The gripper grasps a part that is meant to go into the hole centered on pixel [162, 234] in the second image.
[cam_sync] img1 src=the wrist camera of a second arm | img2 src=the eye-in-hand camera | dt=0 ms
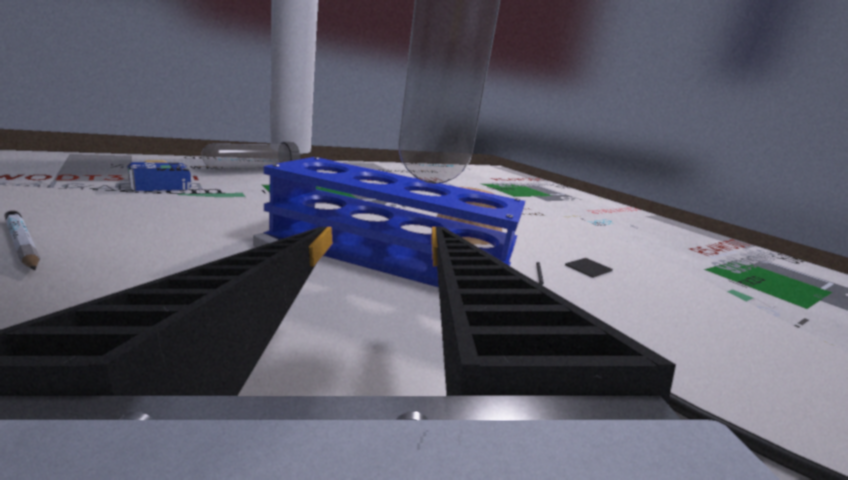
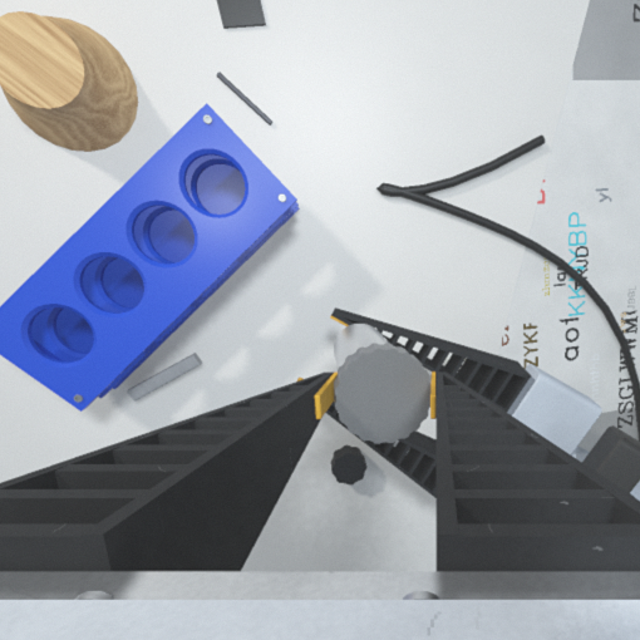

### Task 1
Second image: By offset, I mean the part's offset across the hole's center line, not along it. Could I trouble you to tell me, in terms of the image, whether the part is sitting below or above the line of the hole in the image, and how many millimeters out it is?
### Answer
Below, 58 mm
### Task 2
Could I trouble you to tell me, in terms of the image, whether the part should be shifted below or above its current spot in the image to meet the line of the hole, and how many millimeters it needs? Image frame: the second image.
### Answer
Above, 58 mm
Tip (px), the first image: (430, 182)
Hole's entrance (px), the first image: (426, 188)
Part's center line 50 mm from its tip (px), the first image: (452, 33)
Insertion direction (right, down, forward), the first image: [-0.14, 0.93, 0.34]
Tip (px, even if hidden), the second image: (357, 345)
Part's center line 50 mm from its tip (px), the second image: (367, 364)
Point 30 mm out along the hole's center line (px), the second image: (143, 231)
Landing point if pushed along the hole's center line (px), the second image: (353, 337)
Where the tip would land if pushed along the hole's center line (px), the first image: (420, 250)
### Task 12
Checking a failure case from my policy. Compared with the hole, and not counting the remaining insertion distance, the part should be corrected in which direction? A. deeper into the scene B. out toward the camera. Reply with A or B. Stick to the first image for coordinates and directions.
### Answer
A
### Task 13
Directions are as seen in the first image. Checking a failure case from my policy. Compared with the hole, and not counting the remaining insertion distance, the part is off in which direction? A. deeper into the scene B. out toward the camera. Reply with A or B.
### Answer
B
